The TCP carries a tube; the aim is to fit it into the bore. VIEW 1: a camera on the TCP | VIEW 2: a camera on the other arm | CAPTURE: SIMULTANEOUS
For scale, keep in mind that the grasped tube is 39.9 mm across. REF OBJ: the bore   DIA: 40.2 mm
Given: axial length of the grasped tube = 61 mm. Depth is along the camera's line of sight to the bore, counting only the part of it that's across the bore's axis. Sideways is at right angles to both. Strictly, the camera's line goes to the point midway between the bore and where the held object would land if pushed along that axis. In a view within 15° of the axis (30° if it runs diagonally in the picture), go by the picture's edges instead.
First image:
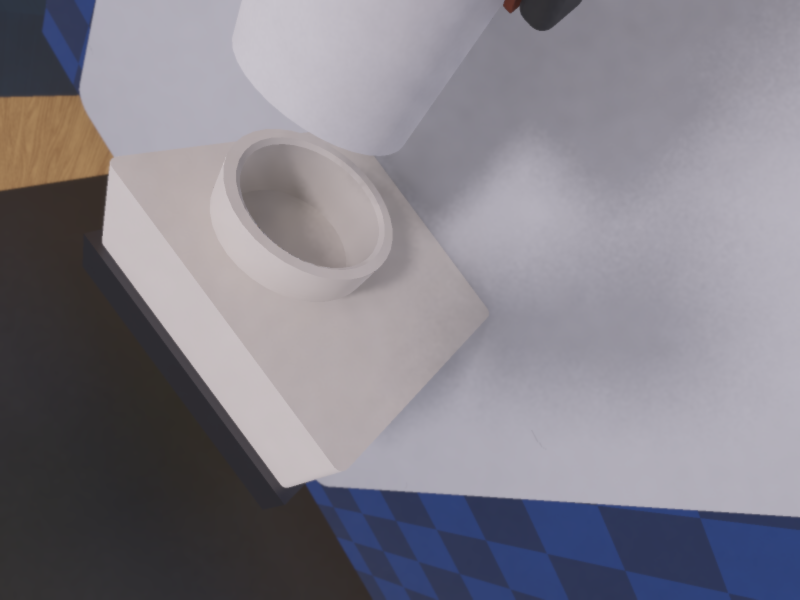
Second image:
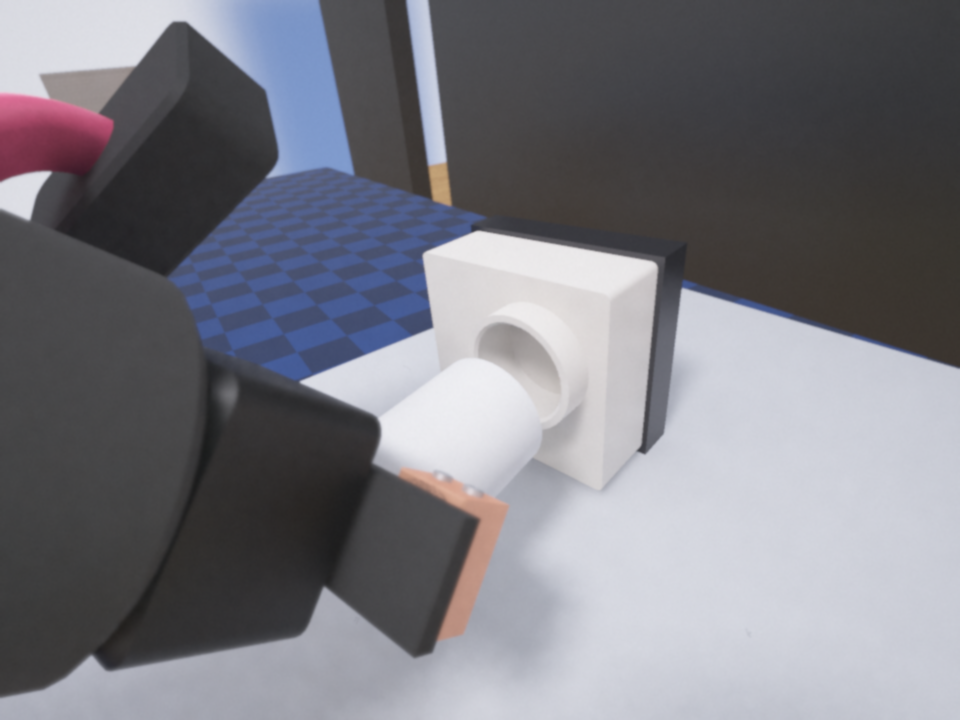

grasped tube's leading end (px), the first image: (329, 86)
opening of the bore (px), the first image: (318, 200)
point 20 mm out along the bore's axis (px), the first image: (355, 148)
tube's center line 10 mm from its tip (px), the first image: (350, 42)
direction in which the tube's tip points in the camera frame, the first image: [-0.54, 0.50, 0.67]
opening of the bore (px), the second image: (514, 374)
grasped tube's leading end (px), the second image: (490, 411)
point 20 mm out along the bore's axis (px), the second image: (479, 399)
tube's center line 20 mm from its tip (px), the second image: (451, 446)
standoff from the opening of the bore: 26.8 mm
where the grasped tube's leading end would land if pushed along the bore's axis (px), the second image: (539, 375)
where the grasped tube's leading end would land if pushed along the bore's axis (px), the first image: (283, 169)
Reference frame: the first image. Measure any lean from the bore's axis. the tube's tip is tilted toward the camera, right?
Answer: yes
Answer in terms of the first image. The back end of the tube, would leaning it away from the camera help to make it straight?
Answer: No
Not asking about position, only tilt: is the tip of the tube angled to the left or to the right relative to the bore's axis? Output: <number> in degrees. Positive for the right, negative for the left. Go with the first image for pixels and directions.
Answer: 4
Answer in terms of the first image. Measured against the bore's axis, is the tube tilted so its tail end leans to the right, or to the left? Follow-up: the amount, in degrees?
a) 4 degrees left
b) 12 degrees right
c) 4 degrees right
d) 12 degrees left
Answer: a
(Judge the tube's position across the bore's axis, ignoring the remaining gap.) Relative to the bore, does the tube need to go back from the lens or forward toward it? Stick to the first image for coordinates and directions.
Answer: Forward toward the lens, 2.6 mm.
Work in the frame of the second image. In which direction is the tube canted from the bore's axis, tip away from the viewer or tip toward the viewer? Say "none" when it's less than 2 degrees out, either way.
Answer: away
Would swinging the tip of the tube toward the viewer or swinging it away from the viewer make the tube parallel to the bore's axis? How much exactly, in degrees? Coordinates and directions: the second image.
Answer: 3 degrees toward
